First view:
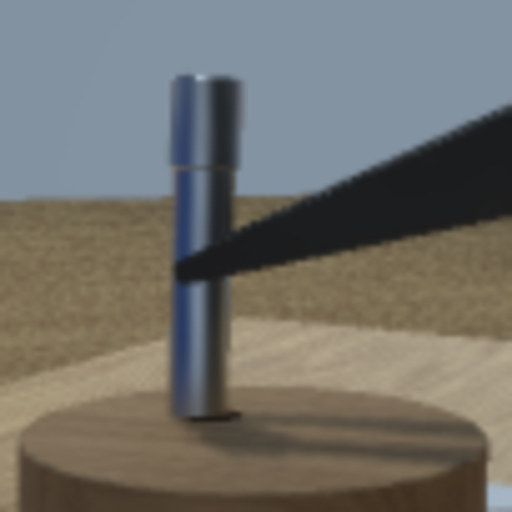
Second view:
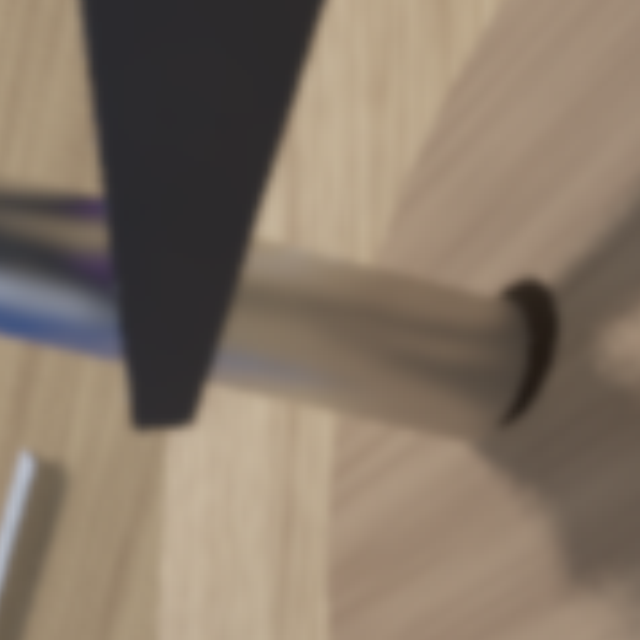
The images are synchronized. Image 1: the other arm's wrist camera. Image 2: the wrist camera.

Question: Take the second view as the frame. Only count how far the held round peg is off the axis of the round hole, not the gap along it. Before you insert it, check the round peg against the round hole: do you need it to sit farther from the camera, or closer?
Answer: Closer
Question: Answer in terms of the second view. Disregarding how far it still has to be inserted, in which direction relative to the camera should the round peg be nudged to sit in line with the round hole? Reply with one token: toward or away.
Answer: toward
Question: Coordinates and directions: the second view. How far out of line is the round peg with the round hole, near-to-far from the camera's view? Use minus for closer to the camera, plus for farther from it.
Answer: +2.3 mm
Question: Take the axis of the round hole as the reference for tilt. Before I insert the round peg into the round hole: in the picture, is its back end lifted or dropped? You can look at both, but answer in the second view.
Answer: Lifted
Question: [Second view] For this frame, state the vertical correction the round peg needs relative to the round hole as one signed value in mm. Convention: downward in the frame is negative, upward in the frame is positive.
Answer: +1.9 mm
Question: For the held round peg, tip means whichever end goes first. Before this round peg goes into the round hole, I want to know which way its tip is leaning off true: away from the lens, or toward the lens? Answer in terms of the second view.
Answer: Toward the lens
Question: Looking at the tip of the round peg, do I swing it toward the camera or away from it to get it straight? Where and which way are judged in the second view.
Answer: Away
